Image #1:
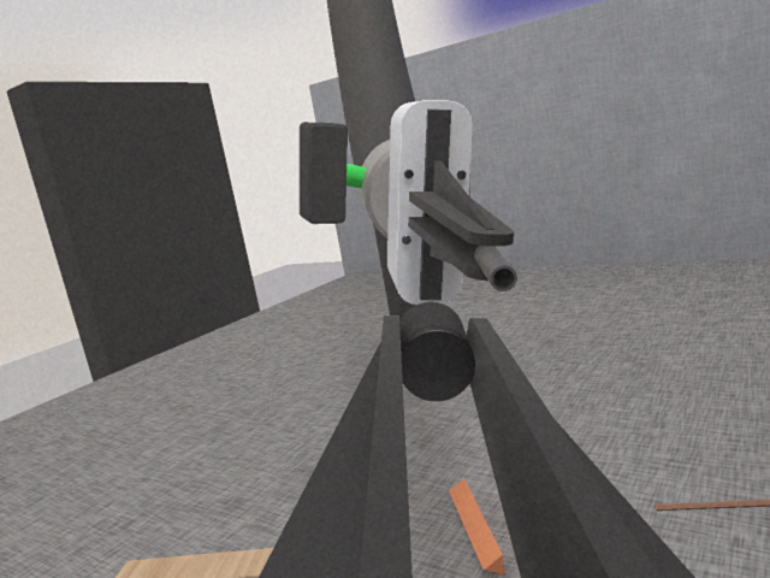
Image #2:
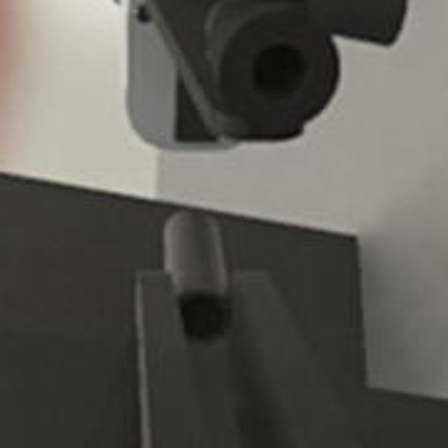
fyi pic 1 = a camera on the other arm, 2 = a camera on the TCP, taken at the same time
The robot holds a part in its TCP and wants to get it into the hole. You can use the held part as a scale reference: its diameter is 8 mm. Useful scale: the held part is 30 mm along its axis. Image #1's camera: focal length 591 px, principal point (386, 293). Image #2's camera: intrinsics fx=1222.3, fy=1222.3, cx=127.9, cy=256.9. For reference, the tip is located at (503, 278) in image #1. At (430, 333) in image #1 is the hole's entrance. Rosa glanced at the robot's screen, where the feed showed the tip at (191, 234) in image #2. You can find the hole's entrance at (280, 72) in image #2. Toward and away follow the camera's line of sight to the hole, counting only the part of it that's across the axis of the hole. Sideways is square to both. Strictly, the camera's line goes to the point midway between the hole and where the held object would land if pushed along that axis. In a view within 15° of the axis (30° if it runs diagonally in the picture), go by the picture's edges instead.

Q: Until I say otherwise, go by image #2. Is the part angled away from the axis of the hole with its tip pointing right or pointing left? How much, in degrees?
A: 2° right
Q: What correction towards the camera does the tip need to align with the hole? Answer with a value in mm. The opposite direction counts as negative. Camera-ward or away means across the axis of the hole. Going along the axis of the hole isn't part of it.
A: 15.1
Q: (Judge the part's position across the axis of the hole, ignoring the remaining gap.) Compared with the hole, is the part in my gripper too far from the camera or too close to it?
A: It's too far from the camera.
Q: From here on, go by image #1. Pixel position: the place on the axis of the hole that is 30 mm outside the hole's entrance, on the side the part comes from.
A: (424, 303)
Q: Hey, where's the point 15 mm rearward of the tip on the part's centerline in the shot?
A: (494, 265)
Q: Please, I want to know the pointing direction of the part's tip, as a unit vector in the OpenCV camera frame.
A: [0.01, 0.30, -0.95]
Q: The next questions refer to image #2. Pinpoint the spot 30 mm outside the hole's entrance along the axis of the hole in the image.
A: (313, 131)
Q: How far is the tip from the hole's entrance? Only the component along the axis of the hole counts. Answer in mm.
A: 11.9 mm
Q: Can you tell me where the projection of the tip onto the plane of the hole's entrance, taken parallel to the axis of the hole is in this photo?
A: (185, 205)
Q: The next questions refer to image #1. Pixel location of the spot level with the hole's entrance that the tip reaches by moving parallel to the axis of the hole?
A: (511, 289)
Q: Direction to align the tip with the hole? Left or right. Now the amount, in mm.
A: 25.3 mm left
